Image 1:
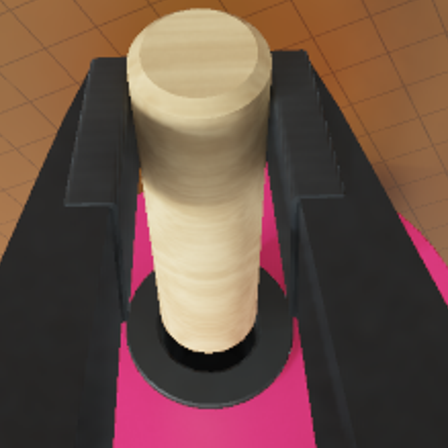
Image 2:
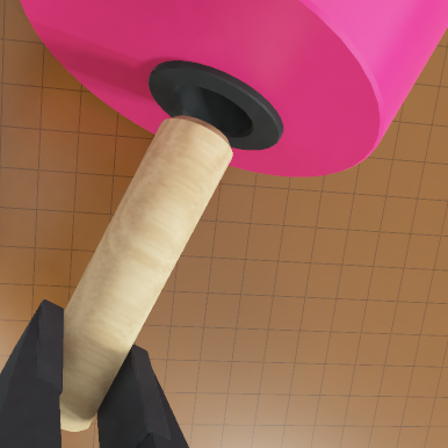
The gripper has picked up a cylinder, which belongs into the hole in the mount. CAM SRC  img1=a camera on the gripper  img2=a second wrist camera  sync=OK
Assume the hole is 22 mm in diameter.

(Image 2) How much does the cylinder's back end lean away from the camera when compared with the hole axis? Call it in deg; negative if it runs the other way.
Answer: -2
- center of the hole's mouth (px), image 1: (209, 322)
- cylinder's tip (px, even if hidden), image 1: (208, 309)
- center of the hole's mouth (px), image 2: (211, 112)
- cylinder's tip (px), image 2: (199, 134)
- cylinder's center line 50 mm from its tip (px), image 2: (111, 303)
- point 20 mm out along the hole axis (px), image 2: (173, 182)
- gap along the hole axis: 6.1 mm
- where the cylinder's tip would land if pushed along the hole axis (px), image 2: (211, 112)
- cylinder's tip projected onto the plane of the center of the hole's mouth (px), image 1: (209, 322)

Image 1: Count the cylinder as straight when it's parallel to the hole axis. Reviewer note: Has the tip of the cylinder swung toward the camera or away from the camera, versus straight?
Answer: The tip has swung 3° away from the camera.
